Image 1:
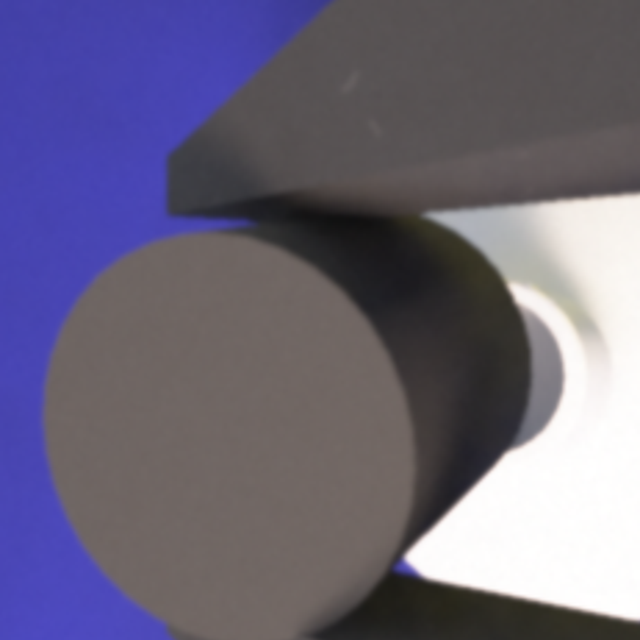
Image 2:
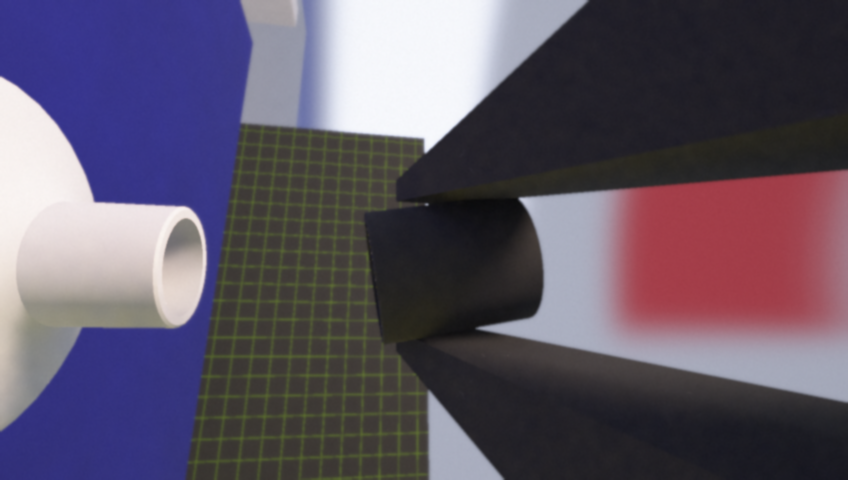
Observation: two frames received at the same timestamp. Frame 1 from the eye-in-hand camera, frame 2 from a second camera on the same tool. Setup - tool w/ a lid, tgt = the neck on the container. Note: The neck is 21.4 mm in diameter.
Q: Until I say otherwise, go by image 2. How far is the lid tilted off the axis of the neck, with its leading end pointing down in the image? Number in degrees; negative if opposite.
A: 10.4

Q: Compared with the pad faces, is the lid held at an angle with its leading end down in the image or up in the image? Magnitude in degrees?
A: down, 8.0°
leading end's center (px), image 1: (379, 361)
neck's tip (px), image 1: (483, 375)
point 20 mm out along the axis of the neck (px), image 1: (427, 374)
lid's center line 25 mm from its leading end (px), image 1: (242, 428)
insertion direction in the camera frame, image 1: [0.45, 0.04, 0.89]
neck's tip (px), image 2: (184, 266)
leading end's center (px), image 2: (373, 278)
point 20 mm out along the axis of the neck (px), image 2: (300, 270)
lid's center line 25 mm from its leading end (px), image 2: (496, 258)
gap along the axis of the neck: 33.6 mm
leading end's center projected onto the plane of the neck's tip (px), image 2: (184, 272)
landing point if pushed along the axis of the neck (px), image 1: (485, 365)
